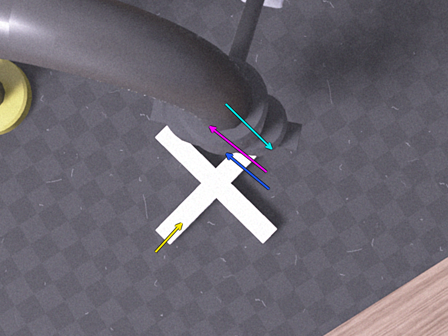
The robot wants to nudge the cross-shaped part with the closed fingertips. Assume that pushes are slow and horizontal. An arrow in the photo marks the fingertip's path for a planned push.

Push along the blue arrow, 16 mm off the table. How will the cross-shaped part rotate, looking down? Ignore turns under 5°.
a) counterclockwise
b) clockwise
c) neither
a
